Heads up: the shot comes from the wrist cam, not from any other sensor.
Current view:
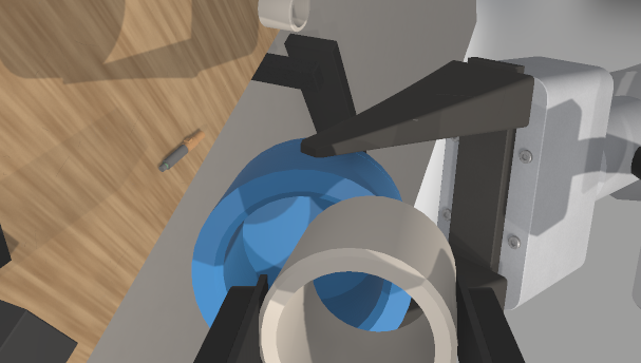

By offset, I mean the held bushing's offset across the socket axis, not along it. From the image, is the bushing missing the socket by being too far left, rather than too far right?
No

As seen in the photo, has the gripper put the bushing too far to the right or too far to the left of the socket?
It has put it too far to the right.

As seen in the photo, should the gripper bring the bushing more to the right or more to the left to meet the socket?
It should bring it more to the left.

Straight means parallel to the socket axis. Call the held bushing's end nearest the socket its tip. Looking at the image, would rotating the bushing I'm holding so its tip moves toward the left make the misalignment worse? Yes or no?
No

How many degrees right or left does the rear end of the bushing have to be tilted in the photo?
7° right.

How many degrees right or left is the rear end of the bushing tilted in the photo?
7° left.

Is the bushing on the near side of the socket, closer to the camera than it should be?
Yes

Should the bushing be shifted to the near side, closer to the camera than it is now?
No

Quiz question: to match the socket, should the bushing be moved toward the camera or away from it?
Away from it
